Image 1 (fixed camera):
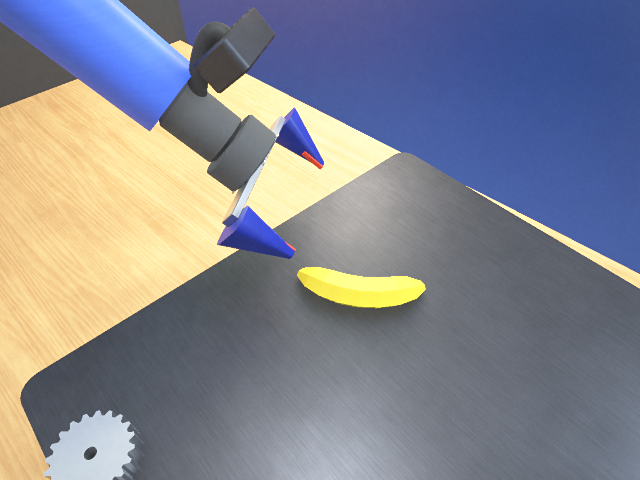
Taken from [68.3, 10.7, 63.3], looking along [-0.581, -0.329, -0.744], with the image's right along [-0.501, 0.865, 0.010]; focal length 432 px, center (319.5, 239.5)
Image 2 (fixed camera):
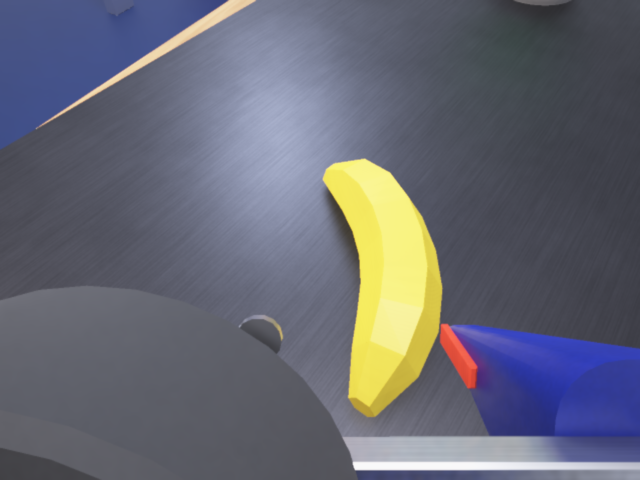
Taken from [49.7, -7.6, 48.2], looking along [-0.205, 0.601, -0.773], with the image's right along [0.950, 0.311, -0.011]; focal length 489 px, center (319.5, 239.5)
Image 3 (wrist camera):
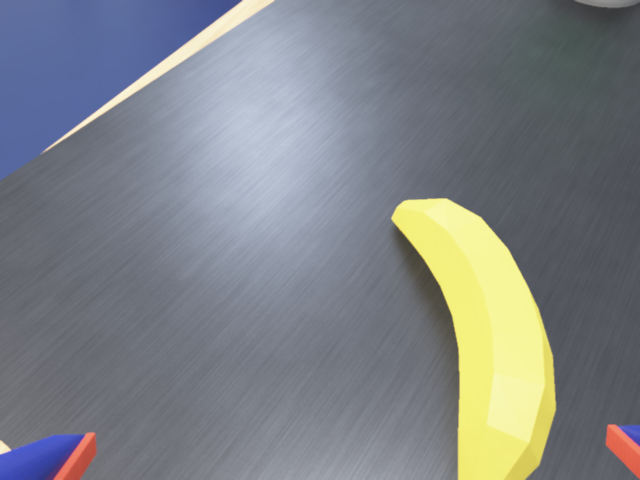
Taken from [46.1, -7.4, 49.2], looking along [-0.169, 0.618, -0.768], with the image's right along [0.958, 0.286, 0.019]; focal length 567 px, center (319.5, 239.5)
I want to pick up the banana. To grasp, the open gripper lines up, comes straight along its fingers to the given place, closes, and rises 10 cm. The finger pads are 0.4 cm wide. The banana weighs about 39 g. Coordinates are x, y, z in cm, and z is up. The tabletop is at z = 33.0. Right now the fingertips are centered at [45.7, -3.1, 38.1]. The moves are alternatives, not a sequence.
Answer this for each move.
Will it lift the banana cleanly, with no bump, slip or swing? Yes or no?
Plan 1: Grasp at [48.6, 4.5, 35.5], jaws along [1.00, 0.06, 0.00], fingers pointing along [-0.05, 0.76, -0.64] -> No
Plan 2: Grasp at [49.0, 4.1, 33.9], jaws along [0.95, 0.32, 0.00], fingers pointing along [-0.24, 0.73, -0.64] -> Yes
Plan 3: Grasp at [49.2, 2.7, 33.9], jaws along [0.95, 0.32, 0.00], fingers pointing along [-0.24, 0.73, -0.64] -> Yes
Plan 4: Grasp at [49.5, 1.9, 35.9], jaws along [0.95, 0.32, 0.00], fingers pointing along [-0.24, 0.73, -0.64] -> No
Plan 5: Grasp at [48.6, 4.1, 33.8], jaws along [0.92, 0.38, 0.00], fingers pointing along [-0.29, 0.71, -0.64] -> Yes
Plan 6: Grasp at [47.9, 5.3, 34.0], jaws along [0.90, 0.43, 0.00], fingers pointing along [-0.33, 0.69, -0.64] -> Yes
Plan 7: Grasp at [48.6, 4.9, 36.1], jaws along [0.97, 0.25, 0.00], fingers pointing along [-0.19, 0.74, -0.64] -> No
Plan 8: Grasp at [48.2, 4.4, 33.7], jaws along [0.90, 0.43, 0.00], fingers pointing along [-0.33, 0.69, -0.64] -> Yes
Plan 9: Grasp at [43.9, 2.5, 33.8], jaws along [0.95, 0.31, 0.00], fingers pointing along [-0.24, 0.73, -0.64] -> No
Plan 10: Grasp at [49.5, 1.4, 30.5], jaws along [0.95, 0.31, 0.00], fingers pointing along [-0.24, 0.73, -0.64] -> No
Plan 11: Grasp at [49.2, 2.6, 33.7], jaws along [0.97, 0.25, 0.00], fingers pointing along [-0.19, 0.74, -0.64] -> Yes
